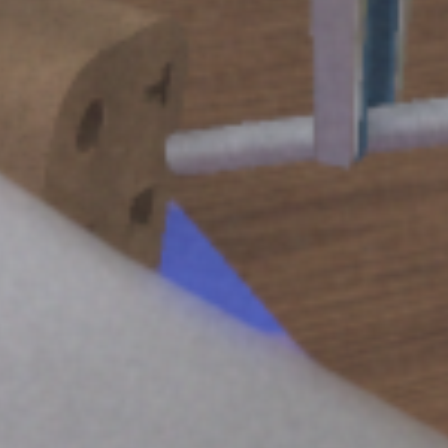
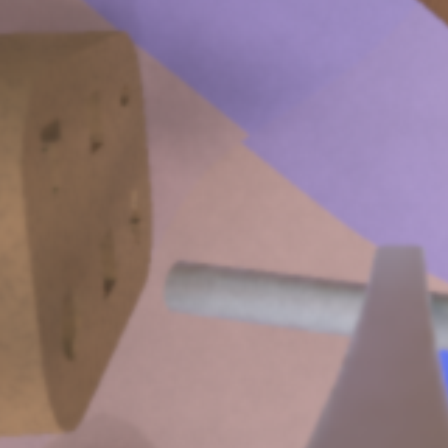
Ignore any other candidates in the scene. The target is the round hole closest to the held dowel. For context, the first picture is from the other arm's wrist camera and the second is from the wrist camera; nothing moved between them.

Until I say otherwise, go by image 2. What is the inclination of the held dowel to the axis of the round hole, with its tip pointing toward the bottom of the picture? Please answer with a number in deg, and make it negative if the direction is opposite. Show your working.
Tip at (178, 286)
30 mm back along its center line: (439, 320)
If it were straight, that would be at (447, 272)
The difference has a component of 46.5 px toward the bottom of the picture
At about 9.4 px/mm, that's 46.5 / 9.4 = 4.9 mm
Its tail end leans asin(4.9 / 30) = 9° that way, so its tip points toward the top of the picture
=> -9

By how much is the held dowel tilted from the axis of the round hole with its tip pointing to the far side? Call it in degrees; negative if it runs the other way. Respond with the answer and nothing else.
22

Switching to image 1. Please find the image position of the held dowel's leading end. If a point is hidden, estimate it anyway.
(177, 154)

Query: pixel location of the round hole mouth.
(92, 127)

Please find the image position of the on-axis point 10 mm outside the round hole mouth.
(158, 149)

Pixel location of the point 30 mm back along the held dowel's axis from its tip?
(388, 128)

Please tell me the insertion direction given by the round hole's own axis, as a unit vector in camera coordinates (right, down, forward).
[-0.79, -0.29, 0.54]

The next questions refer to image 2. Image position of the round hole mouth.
(71, 323)

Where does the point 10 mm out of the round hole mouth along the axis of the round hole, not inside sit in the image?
(166, 317)

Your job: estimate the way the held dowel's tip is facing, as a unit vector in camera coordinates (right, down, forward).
[-0.96, -0.08, 0.28]

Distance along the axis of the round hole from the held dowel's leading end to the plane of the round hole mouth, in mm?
11.3 mm

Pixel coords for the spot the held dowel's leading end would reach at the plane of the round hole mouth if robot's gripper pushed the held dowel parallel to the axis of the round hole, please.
(71, 291)

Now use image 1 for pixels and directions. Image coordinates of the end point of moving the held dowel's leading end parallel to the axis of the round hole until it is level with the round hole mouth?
(102, 130)
